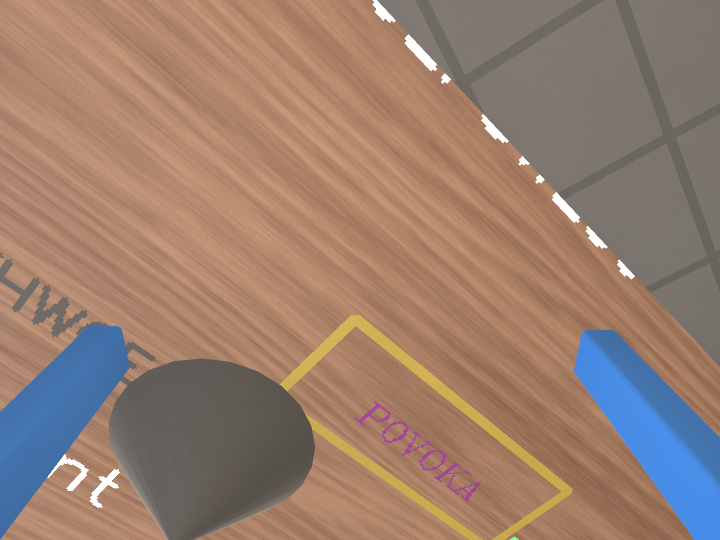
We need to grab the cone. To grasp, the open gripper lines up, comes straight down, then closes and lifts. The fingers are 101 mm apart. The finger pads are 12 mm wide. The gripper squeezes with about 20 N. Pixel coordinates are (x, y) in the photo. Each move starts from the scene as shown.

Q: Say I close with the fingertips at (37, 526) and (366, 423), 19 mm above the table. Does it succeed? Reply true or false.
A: false

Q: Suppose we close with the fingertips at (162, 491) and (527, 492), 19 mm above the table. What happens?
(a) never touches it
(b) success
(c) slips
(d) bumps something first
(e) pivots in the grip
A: d
